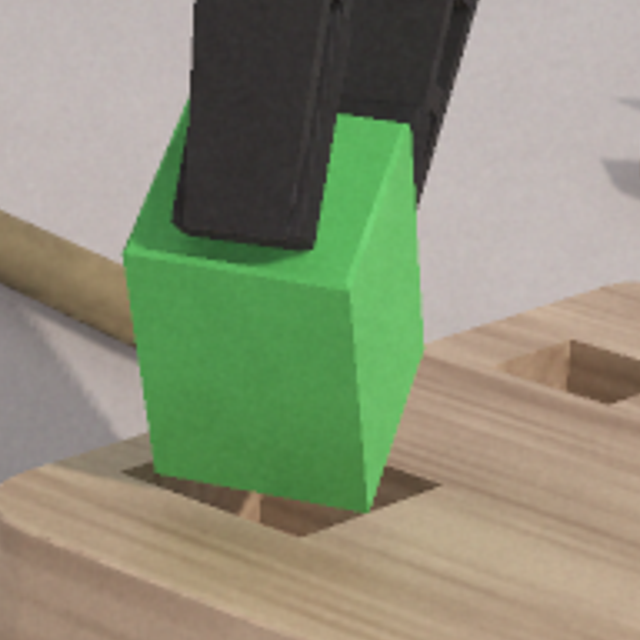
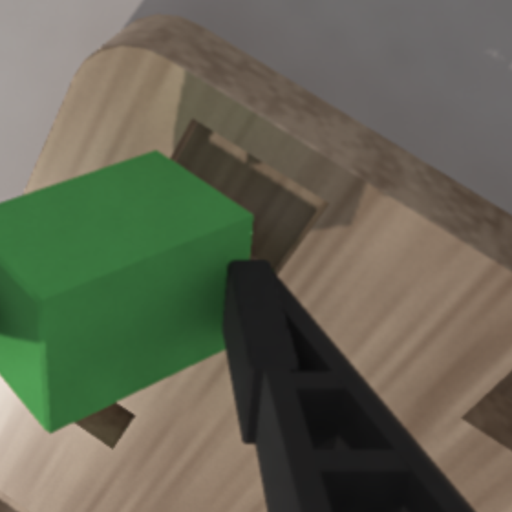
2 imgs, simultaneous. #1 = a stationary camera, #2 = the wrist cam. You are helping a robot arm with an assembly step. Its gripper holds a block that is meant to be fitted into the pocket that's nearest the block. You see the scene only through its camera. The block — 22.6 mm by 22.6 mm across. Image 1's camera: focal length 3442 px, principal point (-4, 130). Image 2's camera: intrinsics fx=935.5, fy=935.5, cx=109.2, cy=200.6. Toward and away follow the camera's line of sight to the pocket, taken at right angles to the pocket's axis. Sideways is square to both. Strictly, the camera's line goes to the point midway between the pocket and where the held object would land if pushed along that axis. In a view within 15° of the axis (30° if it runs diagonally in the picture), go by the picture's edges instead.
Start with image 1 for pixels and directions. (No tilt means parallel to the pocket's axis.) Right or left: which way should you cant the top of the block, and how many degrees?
Right, 7 degrees

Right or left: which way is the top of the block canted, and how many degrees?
Left, 7 degrees

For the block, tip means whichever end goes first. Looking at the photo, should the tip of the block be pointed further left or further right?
It should be pointed further left.

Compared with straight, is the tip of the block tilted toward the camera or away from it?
The tip is tilted 31° away from the camera.

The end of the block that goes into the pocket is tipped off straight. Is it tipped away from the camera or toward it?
away

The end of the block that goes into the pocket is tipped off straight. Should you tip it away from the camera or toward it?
toward

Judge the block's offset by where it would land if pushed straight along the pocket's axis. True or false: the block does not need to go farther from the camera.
False

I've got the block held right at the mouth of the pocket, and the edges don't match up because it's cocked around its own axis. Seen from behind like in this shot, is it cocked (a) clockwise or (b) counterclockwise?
b
